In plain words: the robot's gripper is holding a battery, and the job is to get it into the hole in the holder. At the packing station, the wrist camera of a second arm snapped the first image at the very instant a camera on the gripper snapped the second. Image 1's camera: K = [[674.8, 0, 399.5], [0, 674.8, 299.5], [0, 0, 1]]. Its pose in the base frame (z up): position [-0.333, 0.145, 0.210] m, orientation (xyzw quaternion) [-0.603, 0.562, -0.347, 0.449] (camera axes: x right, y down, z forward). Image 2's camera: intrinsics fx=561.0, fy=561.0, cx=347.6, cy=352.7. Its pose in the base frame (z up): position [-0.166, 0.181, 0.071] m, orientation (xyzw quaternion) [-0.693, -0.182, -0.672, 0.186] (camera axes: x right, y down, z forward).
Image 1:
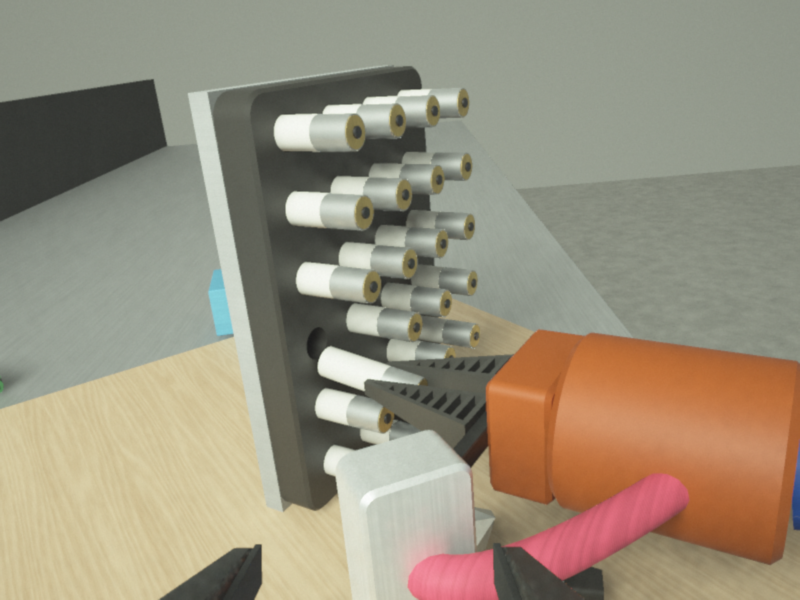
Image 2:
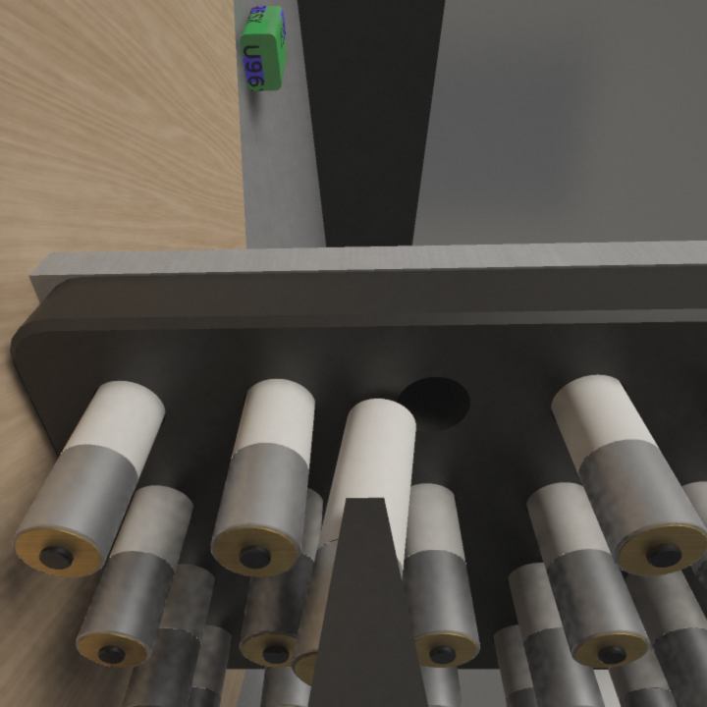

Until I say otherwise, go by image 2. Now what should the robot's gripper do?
Swing the battery's back end 9 deg right, pivoting on its tip. Shift the battery 10.9 mm right and 2.6 mm to the near side. Then guide it straight in.
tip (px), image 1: (326, 361)
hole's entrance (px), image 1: (316, 343)
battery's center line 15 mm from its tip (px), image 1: (353, 370)
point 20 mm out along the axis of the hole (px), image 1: (352, 350)
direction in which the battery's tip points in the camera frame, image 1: [-0.87, -0.24, 0.43]
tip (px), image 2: (381, 423)
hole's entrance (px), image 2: (433, 405)
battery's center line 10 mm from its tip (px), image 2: (375, 459)
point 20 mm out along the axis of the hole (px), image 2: (445, 481)
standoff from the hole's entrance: 1.1 mm
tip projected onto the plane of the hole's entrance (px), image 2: (381, 419)
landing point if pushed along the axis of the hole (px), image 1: (324, 360)
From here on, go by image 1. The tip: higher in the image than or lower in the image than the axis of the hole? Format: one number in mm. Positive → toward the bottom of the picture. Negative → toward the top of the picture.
7.1
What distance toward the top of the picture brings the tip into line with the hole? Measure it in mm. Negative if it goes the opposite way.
7.1
